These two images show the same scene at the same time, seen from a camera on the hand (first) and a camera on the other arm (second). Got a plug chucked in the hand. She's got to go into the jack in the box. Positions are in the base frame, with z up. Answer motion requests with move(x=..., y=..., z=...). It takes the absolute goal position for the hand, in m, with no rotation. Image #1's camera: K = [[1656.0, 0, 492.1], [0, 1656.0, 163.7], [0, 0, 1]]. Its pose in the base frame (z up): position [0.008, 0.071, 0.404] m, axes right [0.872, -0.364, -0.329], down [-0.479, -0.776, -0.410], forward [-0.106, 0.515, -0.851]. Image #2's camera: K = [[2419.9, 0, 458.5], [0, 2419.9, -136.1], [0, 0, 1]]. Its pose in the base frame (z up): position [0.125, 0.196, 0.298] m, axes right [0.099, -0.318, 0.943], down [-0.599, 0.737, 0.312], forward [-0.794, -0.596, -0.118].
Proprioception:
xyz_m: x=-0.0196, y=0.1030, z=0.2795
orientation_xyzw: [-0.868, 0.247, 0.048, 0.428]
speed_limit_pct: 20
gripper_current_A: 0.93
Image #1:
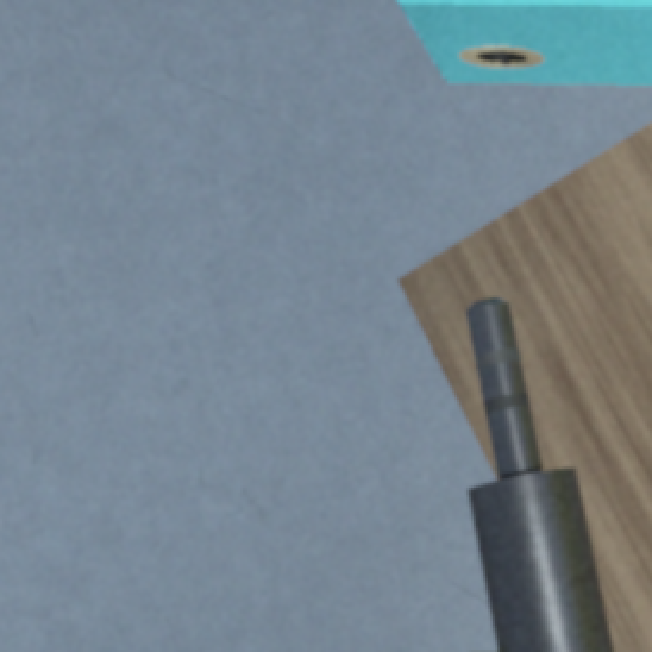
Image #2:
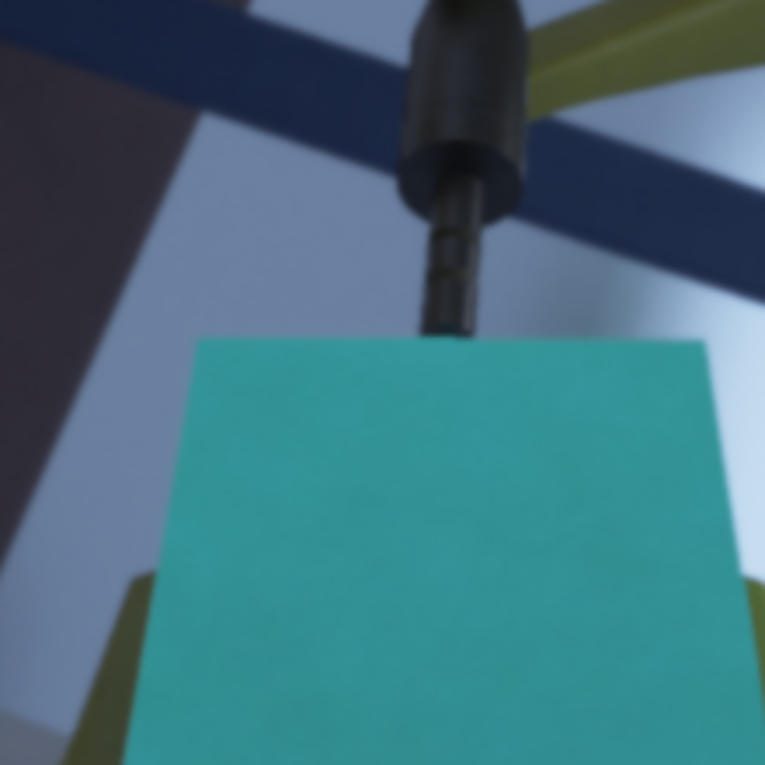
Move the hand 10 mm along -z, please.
move(x=-0.0196, y=0.1030, z=0.2695)
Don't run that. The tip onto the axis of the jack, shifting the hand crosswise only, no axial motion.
move(x=-0.0198, y=0.1038, z=0.2769)
